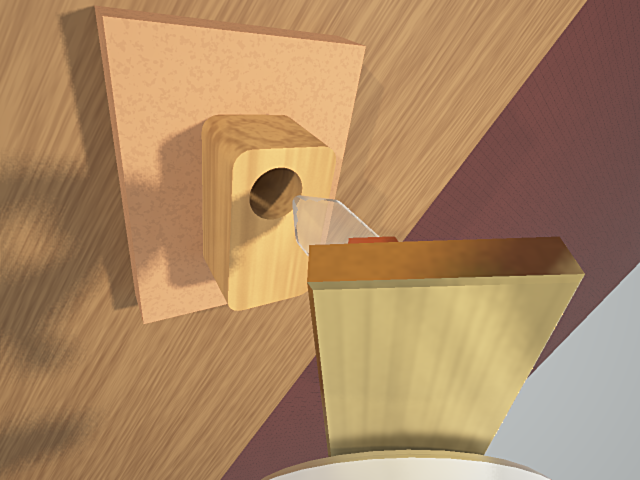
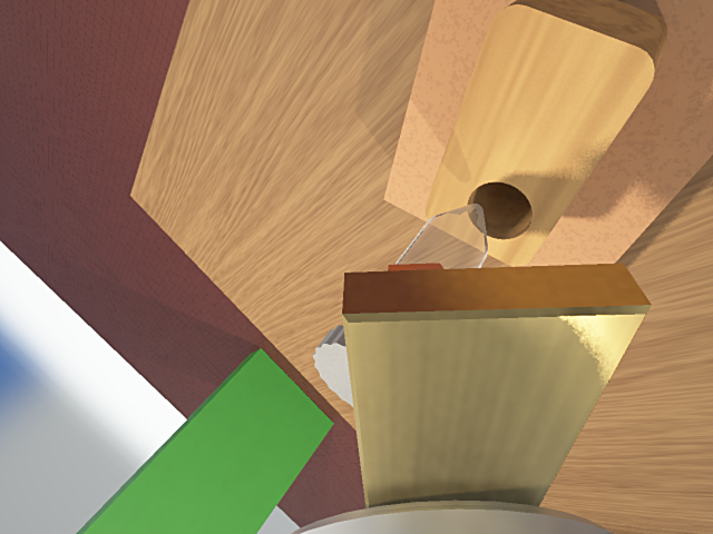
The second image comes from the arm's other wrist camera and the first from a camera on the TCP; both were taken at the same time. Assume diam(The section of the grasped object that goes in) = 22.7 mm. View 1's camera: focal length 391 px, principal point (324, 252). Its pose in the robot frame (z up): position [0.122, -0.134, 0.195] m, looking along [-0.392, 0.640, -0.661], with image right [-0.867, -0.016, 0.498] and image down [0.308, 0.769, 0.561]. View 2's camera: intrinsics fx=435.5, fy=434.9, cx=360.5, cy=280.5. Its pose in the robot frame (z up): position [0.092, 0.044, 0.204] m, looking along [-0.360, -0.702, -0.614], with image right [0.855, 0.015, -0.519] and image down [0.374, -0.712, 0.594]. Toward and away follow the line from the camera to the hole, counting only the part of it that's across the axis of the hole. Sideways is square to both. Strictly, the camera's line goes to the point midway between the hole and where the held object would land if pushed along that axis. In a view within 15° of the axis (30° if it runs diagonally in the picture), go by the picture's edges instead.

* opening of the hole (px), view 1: (276, 194)
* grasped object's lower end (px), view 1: (298, 201)
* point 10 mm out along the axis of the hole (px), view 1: (287, 206)
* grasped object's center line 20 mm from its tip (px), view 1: (321, 225)
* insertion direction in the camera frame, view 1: [-0.50, -0.56, 0.66]
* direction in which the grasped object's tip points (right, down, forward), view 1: [-0.48, -0.55, 0.69]
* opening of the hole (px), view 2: (498, 211)
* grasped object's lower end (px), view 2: (475, 210)
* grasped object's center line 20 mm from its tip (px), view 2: (454, 241)
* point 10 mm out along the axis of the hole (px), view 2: (489, 225)
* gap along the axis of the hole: 6.4 mm
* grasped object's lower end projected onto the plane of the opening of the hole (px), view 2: (481, 201)
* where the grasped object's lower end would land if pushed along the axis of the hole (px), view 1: (291, 194)
